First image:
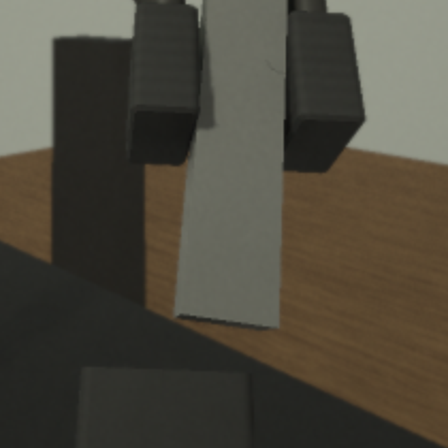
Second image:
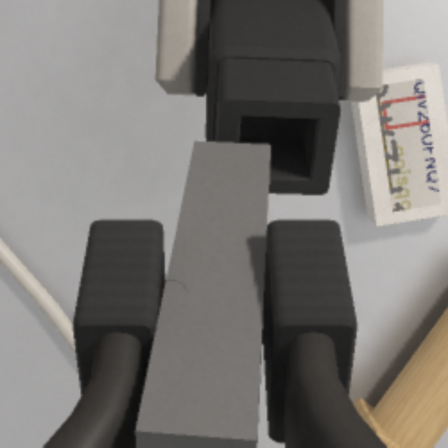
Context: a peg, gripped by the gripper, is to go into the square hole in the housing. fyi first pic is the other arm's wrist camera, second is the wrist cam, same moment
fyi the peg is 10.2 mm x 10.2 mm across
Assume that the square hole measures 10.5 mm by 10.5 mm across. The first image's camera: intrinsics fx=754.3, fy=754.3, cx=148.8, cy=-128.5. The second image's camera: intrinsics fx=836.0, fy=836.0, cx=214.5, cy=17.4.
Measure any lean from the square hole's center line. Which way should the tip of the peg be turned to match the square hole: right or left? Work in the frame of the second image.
Left
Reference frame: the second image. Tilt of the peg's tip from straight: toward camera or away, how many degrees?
Away, 7°
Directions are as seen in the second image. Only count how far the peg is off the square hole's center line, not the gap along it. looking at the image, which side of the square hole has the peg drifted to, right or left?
left
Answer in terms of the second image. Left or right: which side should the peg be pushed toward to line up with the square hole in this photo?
right
